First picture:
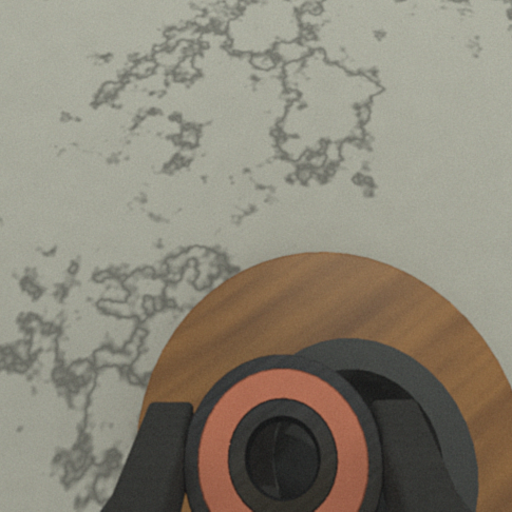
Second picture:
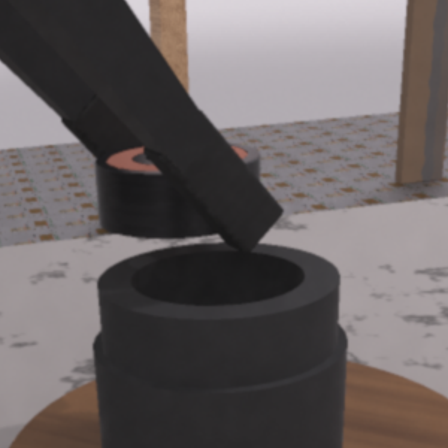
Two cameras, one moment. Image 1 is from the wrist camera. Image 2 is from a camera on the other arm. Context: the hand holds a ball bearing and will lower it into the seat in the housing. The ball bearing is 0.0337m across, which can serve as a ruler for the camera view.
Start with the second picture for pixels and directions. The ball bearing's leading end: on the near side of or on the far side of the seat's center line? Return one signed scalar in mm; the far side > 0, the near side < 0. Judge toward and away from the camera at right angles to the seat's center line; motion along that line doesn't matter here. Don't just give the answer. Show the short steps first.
Leading end at (179, 216), seat at (217, 276)
Gap along the axis ≈ 9.0 mm
Pushed straight in, it lands at (181, 258)
Its miss has a component of 19.2 px to the far side
Scale that way ≈ 1.48 px/mm
Offset = 19.2 / 1.48 = 13.0 mm
Answer: 13.0

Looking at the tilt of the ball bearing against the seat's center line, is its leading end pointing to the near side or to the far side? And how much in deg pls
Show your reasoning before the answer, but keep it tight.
If it were straight, the ball bearing would be seen about 76° from end-on
It's seen about 76° from end-on
Its tail end leans 76 - 76 = 0°
Answer: 0°
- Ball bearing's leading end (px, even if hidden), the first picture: (283, 458)
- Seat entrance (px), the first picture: (356, 456)
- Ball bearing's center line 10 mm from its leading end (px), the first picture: (282, 457)
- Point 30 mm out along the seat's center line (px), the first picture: (379, 450)
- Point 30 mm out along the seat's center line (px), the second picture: (213, 120)
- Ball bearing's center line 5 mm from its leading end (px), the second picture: (178, 192)
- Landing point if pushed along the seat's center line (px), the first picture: (284, 460)
